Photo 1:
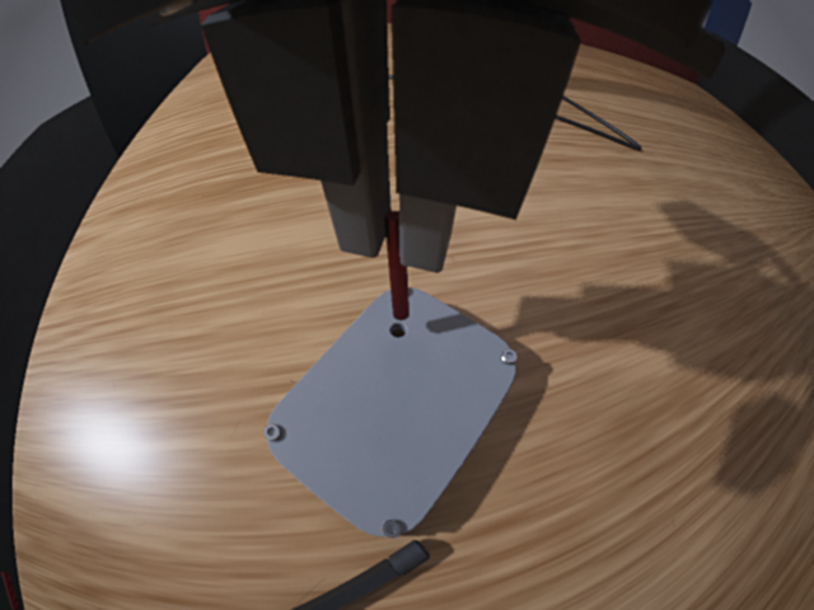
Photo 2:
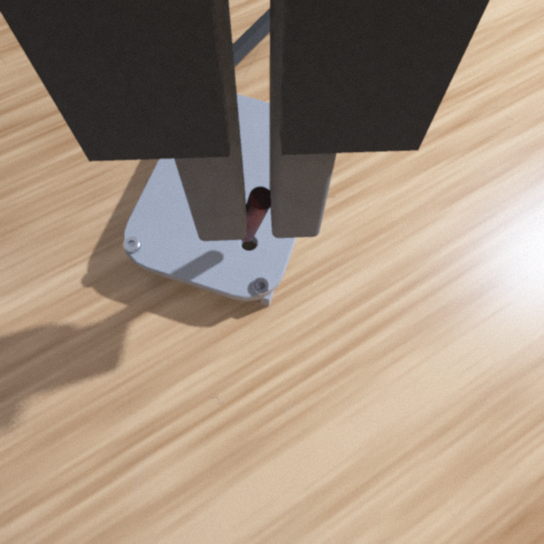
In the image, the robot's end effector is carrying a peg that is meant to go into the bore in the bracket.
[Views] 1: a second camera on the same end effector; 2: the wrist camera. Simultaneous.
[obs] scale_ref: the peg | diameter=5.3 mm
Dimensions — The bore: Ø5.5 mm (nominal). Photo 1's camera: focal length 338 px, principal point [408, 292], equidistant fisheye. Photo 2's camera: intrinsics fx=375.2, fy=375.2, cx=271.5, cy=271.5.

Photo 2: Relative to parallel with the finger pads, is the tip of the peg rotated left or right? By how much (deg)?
Left, 8 degrees
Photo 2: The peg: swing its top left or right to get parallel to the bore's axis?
Left
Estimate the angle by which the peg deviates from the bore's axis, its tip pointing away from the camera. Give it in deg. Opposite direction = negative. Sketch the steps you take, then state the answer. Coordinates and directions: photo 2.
Tip at [246, 233]
30 mm back along its center line: [258, 204]
If it were straight, that would be at [239, 177]
The difference has a component of 25.7 px closer to the camera
At about 3.87 px/mm, that's 25.7 / 3.87 = 6.6 mm
Its top leans asin(6.6 / 30) = 13° that way, so its tip points farther from the camera
So: +13
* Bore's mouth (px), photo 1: [398, 329]
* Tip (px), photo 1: [401, 314]
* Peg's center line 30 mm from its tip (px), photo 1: [395, 230]
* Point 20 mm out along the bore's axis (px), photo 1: [399, 295]
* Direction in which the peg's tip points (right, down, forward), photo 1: [0.03, 0.75, 0.66]
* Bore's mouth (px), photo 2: [248, 242]
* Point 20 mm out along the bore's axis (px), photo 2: [246, 214]
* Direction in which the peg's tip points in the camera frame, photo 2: [-0.16, 0.12, 0.98]
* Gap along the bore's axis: 9.0 mm
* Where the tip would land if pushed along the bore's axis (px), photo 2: [247, 244]
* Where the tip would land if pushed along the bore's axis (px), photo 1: [400, 328]
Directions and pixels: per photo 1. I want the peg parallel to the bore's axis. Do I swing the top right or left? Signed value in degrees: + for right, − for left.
+5
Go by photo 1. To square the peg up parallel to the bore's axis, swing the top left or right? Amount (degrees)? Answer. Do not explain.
Right, 5 degrees
